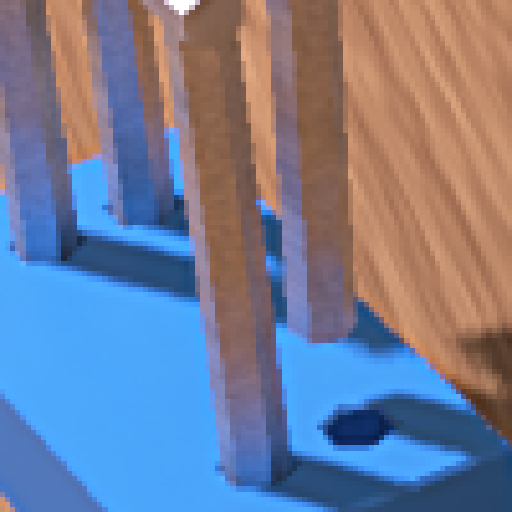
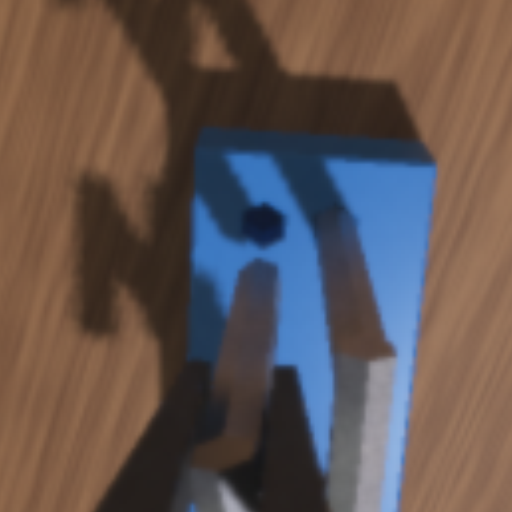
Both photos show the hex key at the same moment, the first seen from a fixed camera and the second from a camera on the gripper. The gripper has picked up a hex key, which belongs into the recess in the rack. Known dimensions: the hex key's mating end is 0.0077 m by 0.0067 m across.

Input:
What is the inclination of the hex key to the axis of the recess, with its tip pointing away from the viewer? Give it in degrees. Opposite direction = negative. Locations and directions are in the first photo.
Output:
0.8

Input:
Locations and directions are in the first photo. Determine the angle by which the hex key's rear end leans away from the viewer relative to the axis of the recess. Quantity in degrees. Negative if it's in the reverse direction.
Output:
-0.8

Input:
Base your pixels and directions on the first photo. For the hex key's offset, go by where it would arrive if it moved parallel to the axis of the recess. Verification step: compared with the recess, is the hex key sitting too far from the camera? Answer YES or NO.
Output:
YES

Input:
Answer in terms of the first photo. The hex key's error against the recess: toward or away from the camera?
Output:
Away

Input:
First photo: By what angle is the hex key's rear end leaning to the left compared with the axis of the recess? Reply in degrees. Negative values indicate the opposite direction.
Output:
-2.9

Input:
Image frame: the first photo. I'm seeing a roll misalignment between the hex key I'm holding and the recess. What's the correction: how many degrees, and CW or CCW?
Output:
12.9° CW

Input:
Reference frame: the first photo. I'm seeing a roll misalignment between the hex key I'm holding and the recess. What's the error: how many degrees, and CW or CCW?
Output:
12.9° CCW
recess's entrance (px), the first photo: (358, 425)
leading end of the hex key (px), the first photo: (322, 327)
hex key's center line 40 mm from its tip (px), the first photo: (304, 17)
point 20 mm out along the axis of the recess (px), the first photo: (340, 273)
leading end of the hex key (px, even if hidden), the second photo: (260, 278)
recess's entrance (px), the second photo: (263, 225)
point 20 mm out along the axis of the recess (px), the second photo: (262, 263)
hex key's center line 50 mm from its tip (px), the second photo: (239, 408)
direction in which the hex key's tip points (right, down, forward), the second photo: [-0.04, -0.27, 0.96]
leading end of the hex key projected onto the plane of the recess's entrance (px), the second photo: (261, 259)
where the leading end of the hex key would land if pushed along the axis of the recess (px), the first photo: (330, 397)

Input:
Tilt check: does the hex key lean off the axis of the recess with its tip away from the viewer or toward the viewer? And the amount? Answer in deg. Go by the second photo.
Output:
away, 2.0 degrees
